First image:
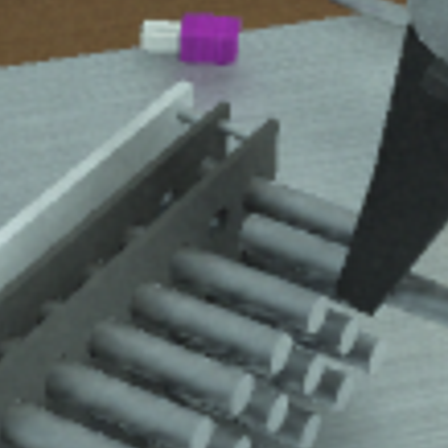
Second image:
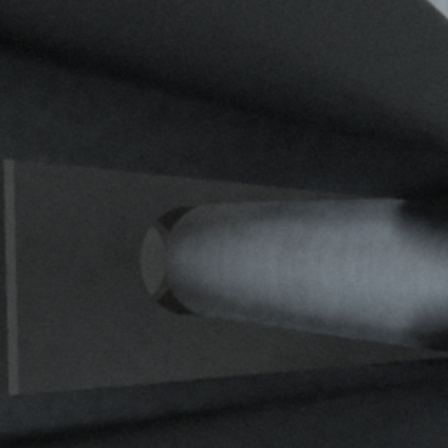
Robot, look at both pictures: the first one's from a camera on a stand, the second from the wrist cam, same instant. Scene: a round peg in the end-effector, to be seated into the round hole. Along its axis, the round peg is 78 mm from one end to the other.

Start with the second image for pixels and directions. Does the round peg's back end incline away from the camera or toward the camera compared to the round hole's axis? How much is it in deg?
0°
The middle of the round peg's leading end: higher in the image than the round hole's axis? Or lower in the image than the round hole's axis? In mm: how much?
0 mm
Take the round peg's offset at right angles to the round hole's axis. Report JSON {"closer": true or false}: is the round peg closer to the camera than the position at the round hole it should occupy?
{"closer": true}
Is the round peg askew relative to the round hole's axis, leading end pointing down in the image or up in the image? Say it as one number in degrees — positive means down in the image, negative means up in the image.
-1
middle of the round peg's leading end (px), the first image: (249, 231)
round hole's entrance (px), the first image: (217, 227)
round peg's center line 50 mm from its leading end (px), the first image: (397, 287)
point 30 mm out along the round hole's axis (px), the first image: (305, 259)
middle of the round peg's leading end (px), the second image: (216, 260)
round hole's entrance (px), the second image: (193, 261)
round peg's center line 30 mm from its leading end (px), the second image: (387, 270)
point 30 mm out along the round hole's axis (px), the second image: (340, 265)
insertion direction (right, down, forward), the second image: [-0.61, -0.06, 0.79]
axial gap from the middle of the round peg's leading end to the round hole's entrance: 11 mm
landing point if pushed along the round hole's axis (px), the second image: (171, 259)
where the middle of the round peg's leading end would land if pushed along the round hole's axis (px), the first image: (218, 220)
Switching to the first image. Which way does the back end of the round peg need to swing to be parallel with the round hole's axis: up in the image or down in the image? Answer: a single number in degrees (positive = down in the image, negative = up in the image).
-1
